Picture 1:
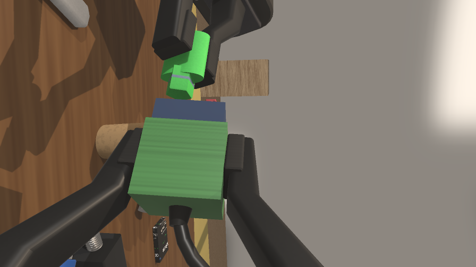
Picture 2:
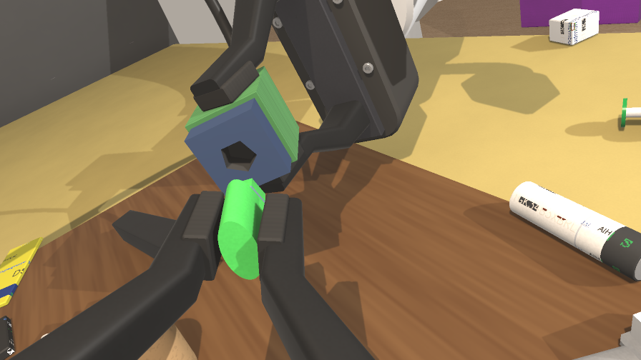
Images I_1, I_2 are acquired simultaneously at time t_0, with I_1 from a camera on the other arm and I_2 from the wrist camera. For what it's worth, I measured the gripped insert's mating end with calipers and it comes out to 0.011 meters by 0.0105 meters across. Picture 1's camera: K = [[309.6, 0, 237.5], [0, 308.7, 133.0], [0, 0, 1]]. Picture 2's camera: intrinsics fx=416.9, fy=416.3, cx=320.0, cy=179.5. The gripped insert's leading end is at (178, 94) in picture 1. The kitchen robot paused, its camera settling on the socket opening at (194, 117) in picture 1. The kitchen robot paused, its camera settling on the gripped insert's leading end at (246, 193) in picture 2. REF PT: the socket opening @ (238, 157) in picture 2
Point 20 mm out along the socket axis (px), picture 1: (200, 77)
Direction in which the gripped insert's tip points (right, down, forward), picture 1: [-0.09, 0.92, -0.37]
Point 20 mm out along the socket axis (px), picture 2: (228, 192)
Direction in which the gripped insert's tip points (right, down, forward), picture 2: [-0.10, -0.47, 0.88]
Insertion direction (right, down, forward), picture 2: [-0.02, -0.54, 0.84]
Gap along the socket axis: 10.4 mm
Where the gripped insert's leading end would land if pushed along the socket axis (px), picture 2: (250, 175)
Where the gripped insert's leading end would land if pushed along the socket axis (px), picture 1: (174, 116)
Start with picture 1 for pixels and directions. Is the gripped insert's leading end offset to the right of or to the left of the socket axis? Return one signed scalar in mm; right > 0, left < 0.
-7.5
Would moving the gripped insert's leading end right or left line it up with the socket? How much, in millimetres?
Right, 7.5 mm
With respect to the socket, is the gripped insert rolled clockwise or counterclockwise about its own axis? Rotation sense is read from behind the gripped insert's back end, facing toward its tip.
Clockwise
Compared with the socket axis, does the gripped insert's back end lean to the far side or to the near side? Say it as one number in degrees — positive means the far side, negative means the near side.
-6
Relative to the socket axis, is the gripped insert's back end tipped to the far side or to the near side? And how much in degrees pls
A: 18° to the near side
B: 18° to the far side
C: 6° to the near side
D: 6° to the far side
C
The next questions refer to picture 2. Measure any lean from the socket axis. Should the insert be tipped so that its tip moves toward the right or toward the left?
Its tip should move toward the right.
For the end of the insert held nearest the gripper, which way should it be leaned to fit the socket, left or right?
left
